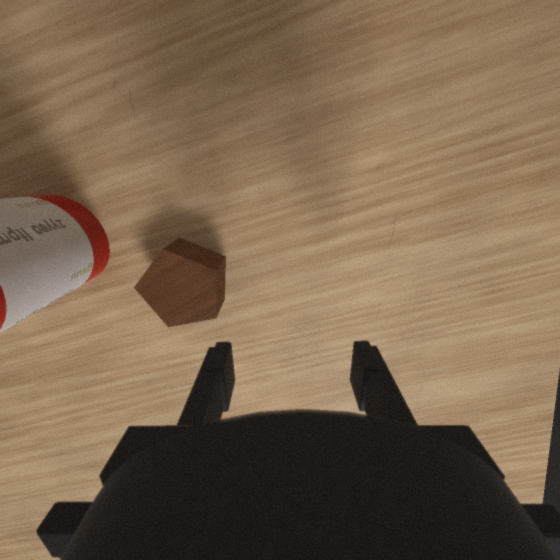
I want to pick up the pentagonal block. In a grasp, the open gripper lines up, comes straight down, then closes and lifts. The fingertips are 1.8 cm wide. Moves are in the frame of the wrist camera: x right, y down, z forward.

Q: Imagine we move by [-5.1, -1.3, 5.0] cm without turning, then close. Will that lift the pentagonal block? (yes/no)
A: yes

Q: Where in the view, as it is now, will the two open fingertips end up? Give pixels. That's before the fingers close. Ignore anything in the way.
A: [163, 314] and [243, 314]
